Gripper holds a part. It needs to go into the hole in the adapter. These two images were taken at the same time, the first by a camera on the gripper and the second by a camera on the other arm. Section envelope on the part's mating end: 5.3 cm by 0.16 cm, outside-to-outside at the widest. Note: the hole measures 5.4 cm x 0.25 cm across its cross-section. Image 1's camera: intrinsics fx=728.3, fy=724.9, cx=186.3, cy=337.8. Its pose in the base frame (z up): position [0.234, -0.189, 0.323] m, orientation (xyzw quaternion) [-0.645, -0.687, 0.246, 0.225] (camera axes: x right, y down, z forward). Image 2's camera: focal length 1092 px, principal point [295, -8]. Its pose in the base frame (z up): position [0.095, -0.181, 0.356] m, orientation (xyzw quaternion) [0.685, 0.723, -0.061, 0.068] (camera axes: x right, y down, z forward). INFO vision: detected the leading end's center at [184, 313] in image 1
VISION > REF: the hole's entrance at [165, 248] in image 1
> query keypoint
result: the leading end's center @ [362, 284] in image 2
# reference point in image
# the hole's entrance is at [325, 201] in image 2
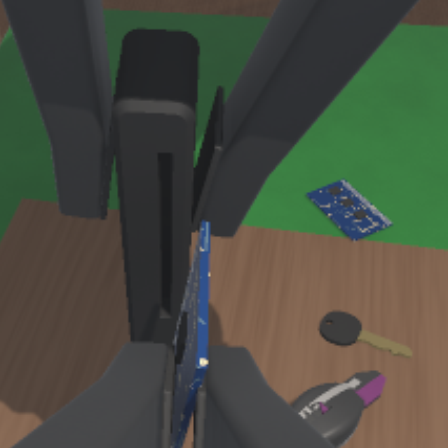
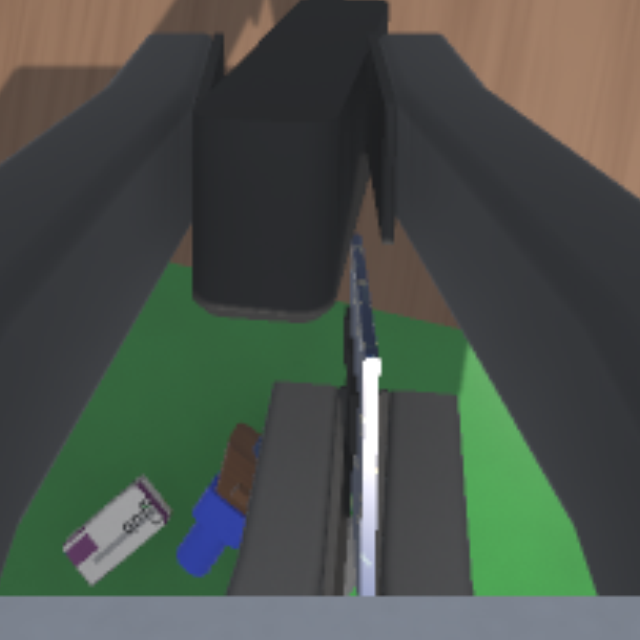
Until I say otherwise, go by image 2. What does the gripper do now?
Swing the part's tail end 6° to the far side, pivoting on its leading end. Roll it 7° counterclockwise, as seen from its tail end. Move the part 5.2 mm left and 4.3 mm to the near side. Then slide it straight in.
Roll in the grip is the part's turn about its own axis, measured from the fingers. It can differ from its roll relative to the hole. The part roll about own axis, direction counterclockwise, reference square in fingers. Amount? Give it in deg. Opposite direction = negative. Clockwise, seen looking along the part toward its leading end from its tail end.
-7
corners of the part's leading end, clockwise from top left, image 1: [201, 222], [209, 224], [171, 381], [164, 381]
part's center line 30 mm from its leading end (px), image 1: [177, 440]
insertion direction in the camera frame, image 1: [0.05, -0.85, 0.52]
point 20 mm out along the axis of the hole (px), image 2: [322, 346]
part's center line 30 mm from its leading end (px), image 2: [358, 501]
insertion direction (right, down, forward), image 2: [0.01, -0.99, -0.14]
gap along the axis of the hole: 13.1 mm
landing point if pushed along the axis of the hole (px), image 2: [365, 191]
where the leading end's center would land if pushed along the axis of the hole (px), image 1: [187, 262]
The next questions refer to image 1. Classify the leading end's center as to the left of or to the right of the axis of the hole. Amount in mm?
right, 4.9 mm
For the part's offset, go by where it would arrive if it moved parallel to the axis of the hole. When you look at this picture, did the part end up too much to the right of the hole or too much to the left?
right
